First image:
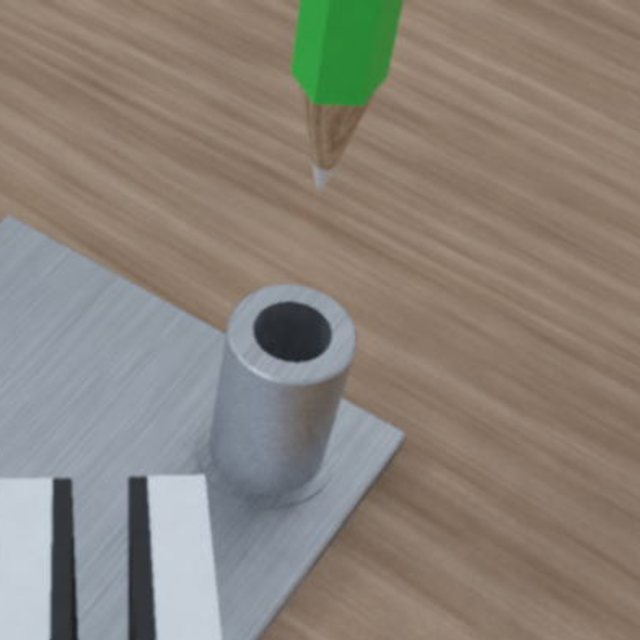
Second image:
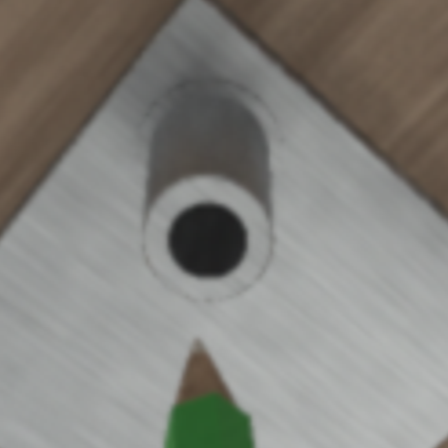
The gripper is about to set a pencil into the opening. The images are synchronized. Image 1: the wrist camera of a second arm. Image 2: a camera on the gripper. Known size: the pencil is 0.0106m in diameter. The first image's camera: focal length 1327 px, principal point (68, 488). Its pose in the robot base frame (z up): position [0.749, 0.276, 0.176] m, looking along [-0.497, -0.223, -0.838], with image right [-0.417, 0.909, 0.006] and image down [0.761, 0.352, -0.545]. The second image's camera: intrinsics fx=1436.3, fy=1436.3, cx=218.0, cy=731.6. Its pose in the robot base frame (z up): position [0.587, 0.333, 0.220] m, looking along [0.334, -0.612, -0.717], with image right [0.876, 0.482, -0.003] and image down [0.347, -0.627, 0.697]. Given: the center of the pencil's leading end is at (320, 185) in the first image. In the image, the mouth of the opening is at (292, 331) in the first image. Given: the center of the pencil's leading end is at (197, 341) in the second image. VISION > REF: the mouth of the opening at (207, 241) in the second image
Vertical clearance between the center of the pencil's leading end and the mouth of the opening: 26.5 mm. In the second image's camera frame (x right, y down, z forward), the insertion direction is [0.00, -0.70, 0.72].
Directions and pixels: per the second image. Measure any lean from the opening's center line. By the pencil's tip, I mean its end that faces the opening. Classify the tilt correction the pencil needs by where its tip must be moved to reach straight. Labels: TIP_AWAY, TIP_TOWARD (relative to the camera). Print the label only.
TIP_AWAY

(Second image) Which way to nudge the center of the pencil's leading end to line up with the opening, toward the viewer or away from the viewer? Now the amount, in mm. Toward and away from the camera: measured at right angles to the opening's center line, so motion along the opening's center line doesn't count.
0.3 mm toward
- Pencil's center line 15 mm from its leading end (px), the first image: (335, 95)
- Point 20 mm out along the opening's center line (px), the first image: (315, 229)
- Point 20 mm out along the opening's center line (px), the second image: (206, 313)
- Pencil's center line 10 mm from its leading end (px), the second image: (202, 388)
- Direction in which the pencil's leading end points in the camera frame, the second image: [-0.07, -0.74, 0.67]
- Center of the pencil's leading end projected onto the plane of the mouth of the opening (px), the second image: (199, 243)
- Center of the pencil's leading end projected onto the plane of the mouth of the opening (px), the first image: (289, 325)
